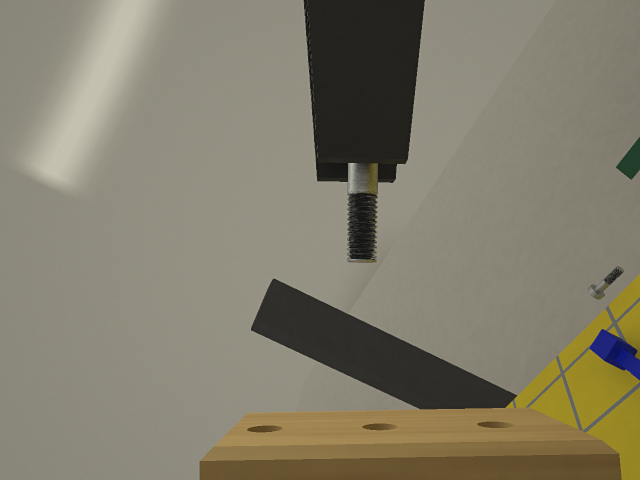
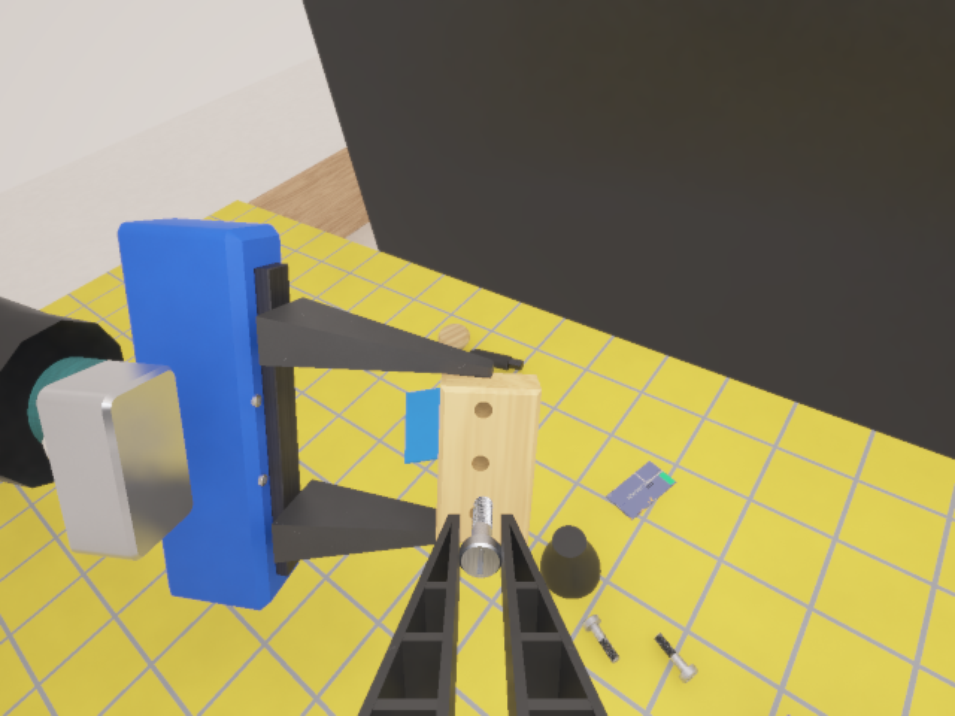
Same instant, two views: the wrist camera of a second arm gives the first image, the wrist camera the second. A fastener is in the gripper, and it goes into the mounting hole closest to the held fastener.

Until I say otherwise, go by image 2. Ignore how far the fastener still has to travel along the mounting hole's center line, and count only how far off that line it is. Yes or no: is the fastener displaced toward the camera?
Yes
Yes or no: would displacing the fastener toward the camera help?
No
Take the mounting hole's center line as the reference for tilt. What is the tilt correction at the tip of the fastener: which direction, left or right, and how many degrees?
Left, 4°
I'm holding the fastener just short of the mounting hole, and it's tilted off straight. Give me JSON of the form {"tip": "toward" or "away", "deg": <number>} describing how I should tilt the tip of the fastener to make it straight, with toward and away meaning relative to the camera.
{"tip": "away", "deg": 2}
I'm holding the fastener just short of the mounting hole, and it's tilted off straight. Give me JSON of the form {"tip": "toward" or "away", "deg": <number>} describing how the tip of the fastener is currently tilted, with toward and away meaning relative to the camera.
{"tip": "toward", "deg": 2}
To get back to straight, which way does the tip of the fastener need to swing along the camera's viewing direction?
Away from the camera
